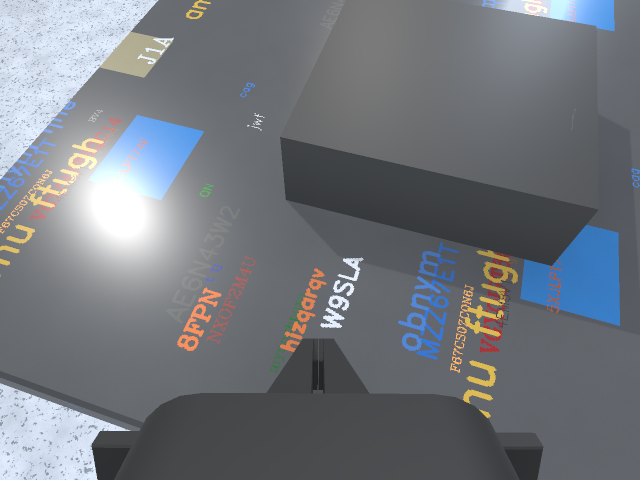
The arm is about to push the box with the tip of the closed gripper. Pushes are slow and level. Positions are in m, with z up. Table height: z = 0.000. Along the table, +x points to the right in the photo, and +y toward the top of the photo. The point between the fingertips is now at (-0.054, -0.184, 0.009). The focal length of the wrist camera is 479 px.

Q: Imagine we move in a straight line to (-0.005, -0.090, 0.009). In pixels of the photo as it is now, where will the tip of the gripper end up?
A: (421, 161)

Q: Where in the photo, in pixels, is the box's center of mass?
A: (443, 111)

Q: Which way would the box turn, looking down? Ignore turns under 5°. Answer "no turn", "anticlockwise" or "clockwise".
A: no turn
